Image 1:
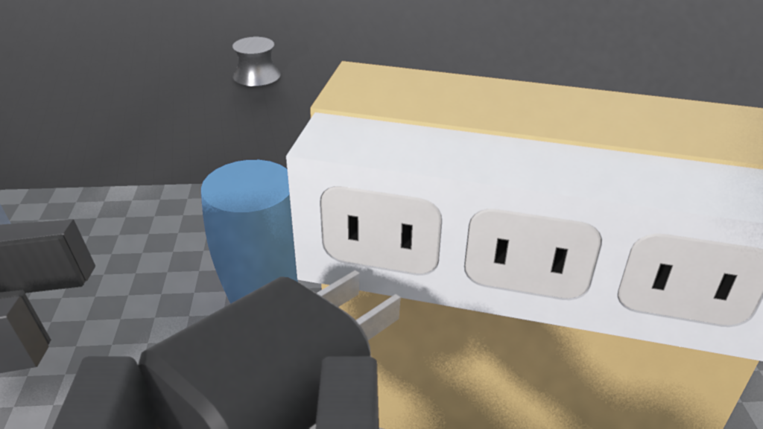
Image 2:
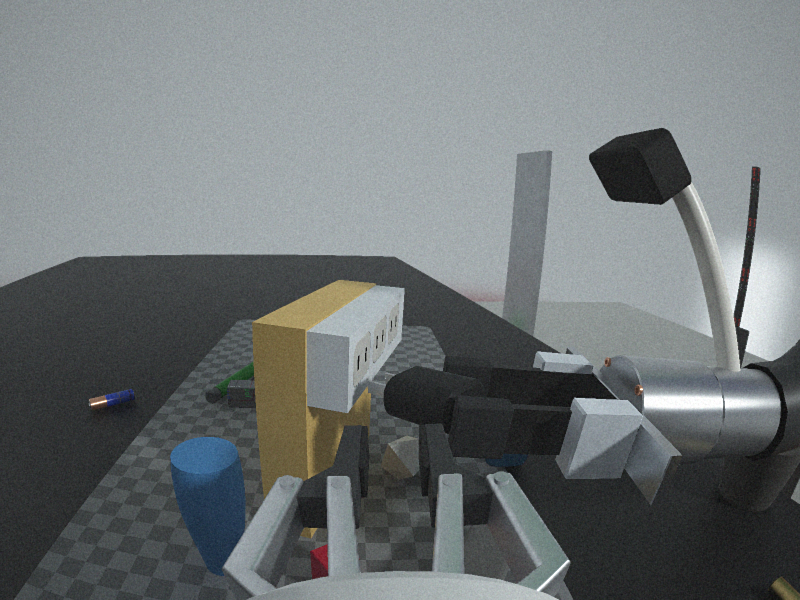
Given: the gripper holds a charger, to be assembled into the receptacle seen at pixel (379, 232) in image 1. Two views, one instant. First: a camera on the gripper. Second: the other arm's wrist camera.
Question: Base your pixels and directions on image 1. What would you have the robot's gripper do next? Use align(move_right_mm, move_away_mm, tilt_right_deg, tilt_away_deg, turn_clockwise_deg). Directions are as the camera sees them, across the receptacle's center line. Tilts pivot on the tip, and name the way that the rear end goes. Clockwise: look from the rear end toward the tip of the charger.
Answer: align(-4.5, -11.2, 29, -1, 1)
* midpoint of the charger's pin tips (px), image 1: (377, 293)
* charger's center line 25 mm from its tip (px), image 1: (296, 345)
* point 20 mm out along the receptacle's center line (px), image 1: (357, 290)
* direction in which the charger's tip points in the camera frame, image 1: [0.67, -0.36, 0.65]
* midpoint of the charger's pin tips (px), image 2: (377, 382)
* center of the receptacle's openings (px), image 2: (362, 358)
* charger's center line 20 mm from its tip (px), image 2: (407, 390)
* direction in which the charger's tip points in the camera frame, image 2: [-0.75, -0.10, 0.65]
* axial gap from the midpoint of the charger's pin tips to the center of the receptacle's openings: 8 mm
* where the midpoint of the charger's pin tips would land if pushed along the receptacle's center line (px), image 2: (362, 380)
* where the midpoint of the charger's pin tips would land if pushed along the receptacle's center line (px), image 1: (385, 271)
